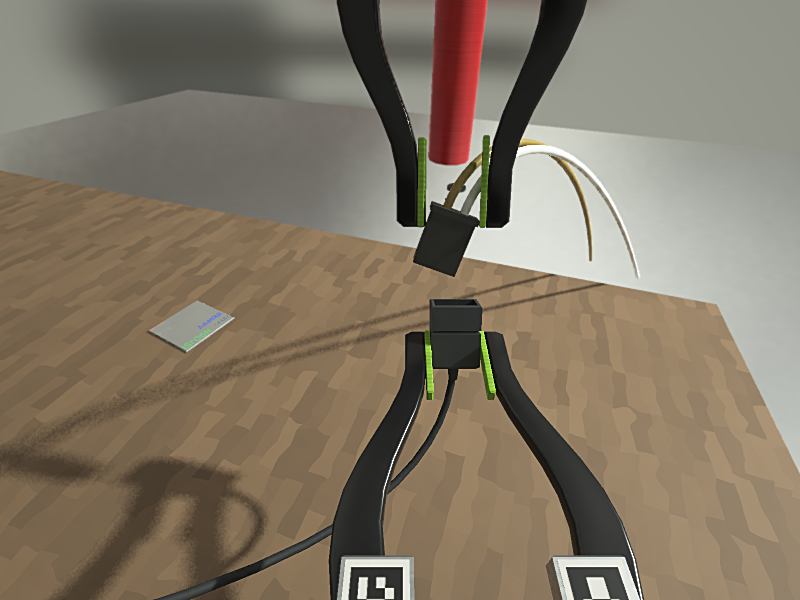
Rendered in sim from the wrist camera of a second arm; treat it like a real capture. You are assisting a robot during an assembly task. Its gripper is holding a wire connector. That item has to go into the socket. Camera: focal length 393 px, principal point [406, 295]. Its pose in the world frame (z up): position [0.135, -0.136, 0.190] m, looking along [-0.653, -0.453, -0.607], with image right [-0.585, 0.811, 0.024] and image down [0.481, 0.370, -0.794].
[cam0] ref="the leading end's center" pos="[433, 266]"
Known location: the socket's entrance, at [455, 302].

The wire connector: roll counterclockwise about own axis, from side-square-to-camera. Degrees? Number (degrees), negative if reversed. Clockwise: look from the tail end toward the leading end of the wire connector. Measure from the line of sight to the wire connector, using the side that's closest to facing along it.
+7
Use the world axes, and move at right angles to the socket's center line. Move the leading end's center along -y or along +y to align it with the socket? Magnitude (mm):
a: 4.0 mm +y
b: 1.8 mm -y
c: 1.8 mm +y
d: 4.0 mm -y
a
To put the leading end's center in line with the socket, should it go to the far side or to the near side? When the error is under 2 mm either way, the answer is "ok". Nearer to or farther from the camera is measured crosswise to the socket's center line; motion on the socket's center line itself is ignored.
far side
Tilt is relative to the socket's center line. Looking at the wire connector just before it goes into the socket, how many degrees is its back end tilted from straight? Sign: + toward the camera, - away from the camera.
+5°
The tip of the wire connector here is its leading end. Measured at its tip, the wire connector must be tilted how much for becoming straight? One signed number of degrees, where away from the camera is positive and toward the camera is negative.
-5°
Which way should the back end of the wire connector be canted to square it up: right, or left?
It should be canted left.
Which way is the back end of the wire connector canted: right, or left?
It's canted right.
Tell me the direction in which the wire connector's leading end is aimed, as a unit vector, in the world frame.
[0.40, -0.10, -0.91]
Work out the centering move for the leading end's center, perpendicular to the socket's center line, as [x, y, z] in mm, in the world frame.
[-9.4, 4.0, -2.1]
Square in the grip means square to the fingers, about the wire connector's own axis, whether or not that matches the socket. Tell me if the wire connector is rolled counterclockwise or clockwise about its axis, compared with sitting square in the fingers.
counterclockwise
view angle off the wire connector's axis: 76°
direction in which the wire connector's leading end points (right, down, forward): [-0.33, 0.88, 0.34]
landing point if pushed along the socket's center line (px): [432, 306]
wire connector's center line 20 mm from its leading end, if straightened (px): [434, 207]
